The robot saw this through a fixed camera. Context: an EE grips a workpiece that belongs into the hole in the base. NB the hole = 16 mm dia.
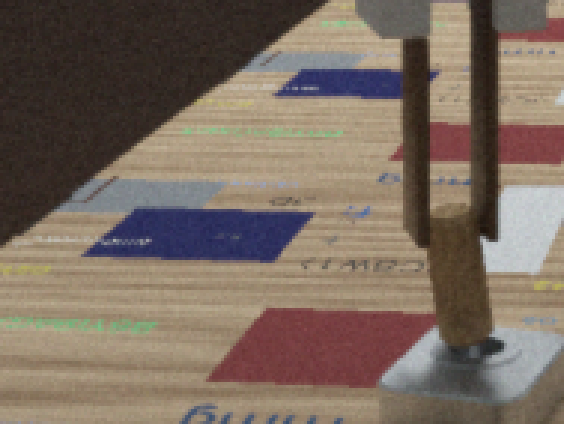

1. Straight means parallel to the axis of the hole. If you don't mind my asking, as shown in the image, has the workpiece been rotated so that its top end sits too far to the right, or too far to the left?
Its top end sits 6° too far to the left.

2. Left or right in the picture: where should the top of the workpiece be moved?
Right

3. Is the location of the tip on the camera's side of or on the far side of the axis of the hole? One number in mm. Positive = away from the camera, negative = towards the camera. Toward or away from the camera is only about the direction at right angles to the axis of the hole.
+2

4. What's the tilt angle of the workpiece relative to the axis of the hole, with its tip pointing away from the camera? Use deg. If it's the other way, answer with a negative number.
+2
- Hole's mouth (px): [477, 347]
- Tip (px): [467, 339]
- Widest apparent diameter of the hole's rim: 57 px
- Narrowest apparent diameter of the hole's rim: 22 px
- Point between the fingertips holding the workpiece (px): [450, 233]
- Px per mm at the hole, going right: 3.6
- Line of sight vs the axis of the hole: 68°
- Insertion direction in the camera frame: [0.02, 0.97, 0.25]
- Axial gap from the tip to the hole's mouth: 2 mm
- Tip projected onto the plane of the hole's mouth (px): [467, 345]
